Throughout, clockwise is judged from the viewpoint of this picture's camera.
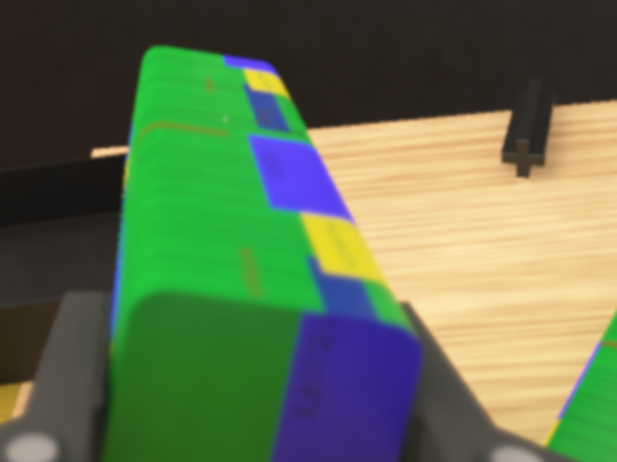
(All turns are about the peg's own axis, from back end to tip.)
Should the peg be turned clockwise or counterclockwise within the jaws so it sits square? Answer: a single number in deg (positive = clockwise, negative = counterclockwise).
-7

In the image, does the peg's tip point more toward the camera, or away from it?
away
